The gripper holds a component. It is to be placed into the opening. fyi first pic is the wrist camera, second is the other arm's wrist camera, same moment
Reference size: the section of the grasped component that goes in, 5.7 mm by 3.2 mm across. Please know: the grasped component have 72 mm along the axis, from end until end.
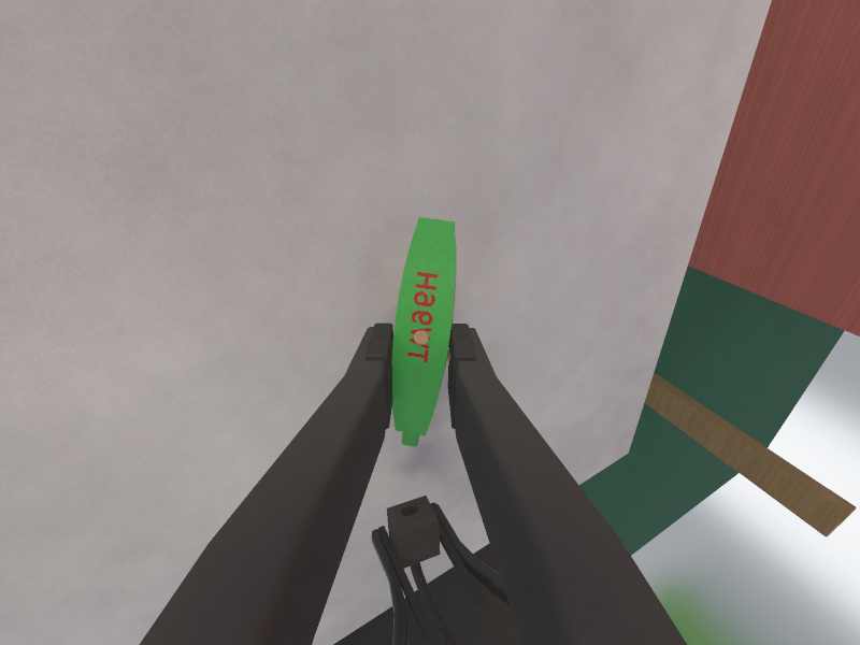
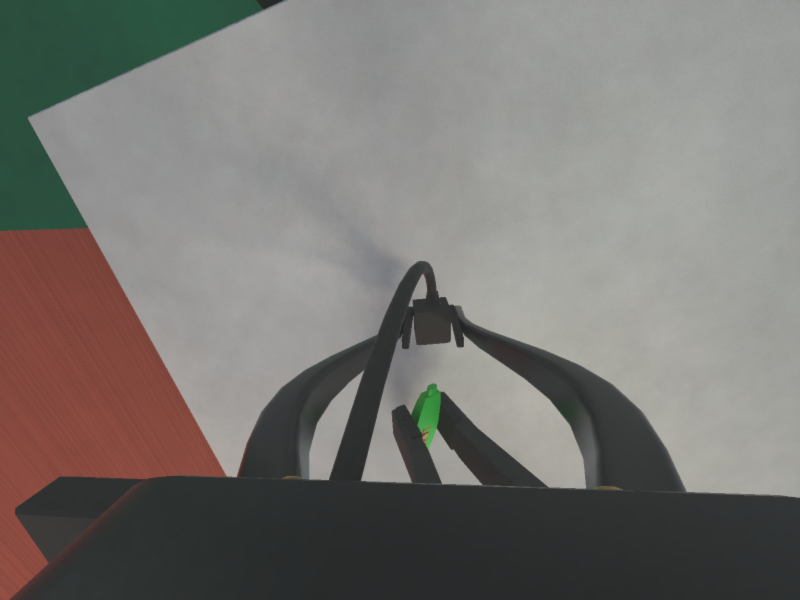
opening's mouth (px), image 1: [409, 510]
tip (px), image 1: [409, 443]
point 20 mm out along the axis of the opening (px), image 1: [406, 466]
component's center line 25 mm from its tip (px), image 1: [418, 372]
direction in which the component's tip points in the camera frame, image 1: [-0.12, 0.96, 0.26]
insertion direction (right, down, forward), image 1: [0.03, 0.93, 0.38]
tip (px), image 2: [432, 386]
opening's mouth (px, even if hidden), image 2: [433, 337]
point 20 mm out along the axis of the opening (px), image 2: [433, 369]
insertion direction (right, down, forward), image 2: [-0.08, -0.87, -0.48]
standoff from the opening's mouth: 30.2 mm
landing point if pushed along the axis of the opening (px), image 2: [431, 339]
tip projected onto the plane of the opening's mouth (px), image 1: [413, 512]
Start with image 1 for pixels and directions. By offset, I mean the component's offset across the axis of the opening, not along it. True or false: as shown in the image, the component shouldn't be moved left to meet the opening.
False
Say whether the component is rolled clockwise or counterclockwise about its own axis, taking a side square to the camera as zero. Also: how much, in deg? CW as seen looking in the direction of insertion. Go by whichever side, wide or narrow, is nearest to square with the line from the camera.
6° clockwise
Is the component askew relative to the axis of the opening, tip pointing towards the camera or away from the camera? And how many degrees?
6° towards
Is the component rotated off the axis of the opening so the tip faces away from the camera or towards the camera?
towards
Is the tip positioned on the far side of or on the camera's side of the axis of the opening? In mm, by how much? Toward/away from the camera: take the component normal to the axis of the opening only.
0.9 mm to the camera's side
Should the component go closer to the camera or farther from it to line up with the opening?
Farther
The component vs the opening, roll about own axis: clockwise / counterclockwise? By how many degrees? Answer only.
30° clockwise
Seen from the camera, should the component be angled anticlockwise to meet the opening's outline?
Yes
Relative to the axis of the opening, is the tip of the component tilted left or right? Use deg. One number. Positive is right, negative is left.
-9
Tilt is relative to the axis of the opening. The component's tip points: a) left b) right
a
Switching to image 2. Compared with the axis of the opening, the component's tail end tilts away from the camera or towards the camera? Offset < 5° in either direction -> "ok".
ok
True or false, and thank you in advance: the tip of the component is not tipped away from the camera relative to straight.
True
